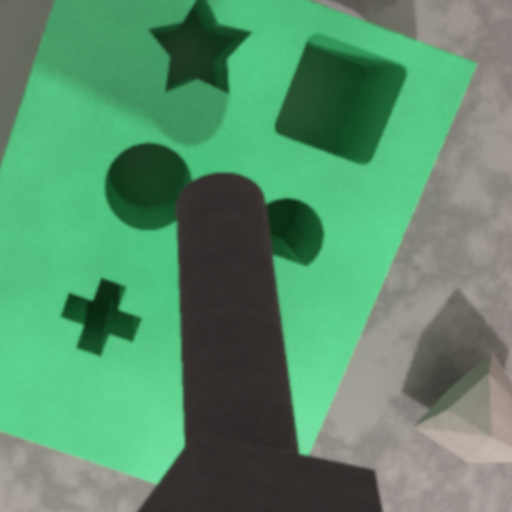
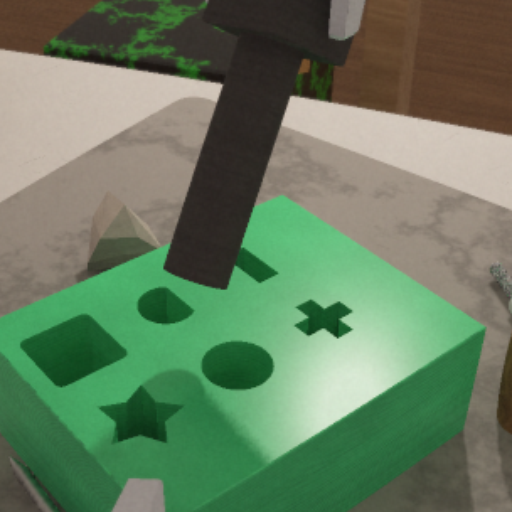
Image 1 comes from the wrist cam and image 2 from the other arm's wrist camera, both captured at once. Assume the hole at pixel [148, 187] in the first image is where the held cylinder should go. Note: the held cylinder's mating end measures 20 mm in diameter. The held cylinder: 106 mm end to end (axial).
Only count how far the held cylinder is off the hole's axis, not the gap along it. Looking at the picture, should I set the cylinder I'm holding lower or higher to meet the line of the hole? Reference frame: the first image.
higher

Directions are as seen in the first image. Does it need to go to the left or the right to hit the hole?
left

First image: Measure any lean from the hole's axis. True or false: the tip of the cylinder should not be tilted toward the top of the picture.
True

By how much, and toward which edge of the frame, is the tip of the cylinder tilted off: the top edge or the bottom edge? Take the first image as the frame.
34.2° toward the top edge
